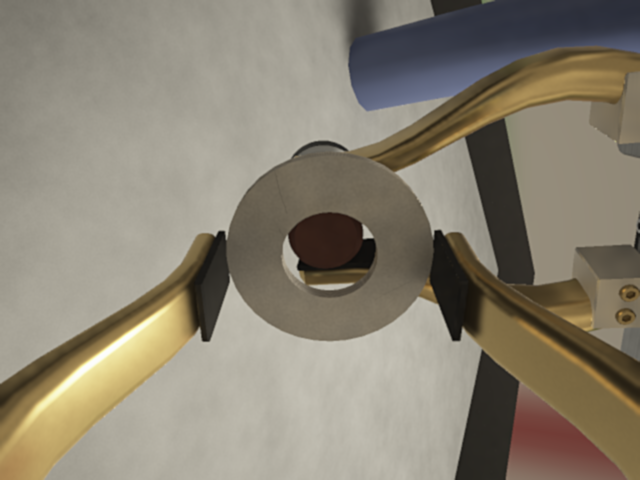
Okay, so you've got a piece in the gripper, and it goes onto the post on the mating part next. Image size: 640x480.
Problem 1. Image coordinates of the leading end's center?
[329, 249]
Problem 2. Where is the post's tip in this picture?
[325, 237]
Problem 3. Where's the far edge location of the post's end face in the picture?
[327, 265]
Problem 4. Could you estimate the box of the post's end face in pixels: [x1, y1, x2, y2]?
[294, 208, 357, 265]
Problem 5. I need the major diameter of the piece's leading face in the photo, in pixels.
201
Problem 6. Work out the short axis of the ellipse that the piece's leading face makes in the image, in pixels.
180
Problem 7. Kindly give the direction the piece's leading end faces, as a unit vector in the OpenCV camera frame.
[0.01, -0.43, 0.90]
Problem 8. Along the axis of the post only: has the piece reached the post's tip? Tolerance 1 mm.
Yes
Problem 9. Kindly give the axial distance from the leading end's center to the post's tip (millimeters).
0.8
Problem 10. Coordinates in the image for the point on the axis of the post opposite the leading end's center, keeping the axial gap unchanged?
[325, 238]
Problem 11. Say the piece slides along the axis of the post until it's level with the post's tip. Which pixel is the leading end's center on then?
[329, 248]
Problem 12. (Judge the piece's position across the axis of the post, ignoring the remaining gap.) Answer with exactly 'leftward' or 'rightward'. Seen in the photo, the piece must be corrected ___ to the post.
leftward
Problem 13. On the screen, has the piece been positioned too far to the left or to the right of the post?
It has been positioned too far to the right.
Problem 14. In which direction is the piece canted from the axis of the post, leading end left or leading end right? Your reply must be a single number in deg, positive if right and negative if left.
1
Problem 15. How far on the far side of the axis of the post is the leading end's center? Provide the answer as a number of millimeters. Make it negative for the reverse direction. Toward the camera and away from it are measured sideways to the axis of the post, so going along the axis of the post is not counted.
3.5
